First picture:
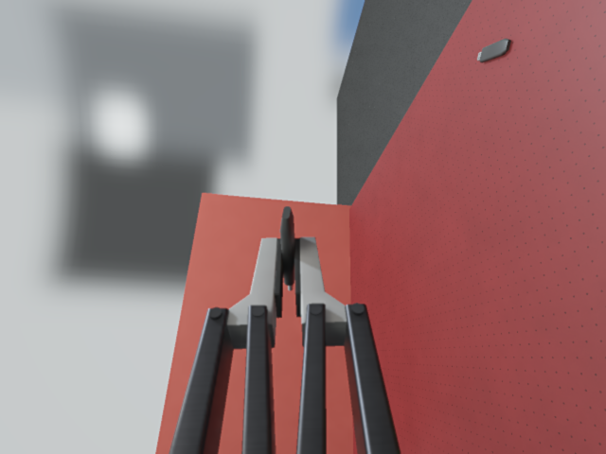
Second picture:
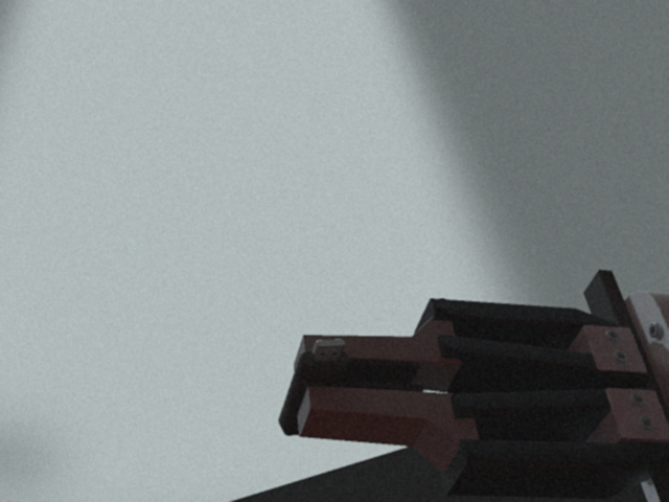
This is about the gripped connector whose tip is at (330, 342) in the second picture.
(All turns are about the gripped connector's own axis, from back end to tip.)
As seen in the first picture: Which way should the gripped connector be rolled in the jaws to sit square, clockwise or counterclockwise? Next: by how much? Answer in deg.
Counterclockwise, 6 deg
